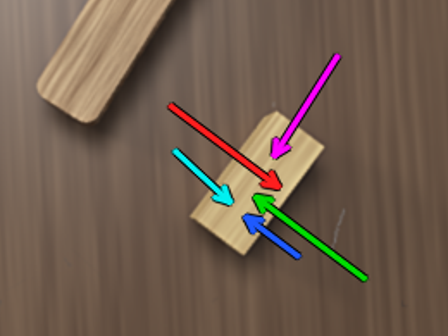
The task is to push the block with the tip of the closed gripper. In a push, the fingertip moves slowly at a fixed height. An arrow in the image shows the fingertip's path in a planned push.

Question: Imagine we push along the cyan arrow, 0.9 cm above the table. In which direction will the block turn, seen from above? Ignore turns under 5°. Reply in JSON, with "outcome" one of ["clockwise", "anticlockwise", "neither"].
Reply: {"outcome": "anticlockwise"}
